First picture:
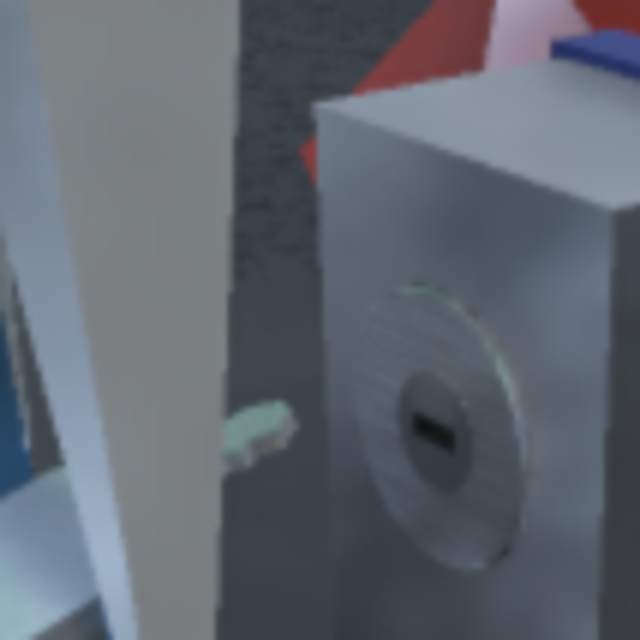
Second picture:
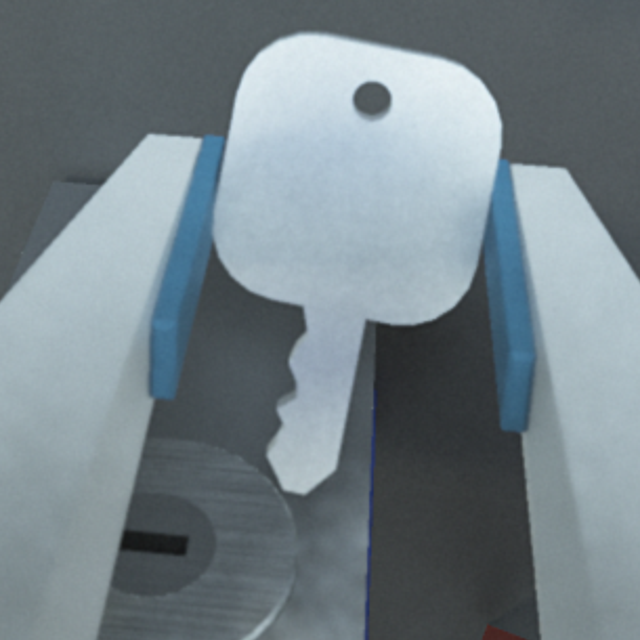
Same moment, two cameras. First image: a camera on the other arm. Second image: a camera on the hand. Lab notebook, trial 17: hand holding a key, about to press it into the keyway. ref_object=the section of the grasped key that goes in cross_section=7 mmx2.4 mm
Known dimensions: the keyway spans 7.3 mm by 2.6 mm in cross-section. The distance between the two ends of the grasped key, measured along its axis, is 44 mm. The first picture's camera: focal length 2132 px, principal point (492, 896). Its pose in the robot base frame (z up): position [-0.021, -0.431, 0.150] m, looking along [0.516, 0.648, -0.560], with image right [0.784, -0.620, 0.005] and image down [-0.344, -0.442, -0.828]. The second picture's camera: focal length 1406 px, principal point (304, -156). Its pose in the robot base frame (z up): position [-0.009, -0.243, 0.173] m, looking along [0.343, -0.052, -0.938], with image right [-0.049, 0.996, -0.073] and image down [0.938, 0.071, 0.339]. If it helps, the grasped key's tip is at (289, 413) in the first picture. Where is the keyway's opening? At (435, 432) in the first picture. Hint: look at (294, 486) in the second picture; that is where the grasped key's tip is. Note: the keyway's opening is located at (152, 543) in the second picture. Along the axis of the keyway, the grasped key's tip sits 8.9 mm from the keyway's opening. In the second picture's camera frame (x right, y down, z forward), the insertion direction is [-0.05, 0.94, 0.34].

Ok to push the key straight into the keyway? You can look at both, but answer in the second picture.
No. Tilt the key's rear end 9° left and 20° to the near side, pivoting on its tip. Shift the key 14.0 mm left and 1.2 mm to the far side. Then push it straight in.
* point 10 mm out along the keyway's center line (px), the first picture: (357, 455)
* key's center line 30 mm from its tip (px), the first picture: (51, 560)
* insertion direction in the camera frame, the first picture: [0.78, -0.34, 0.52]
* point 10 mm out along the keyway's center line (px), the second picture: (153, 465)
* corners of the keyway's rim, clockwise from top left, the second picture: (119, 529), (189, 536), (185, 557), (113, 550)
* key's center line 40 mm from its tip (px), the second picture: (373, 88)
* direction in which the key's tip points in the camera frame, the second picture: [-0.20, 0.98, -0.01]
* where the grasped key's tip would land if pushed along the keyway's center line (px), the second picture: (290, 555)
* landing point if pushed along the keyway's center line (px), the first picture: (357, 395)
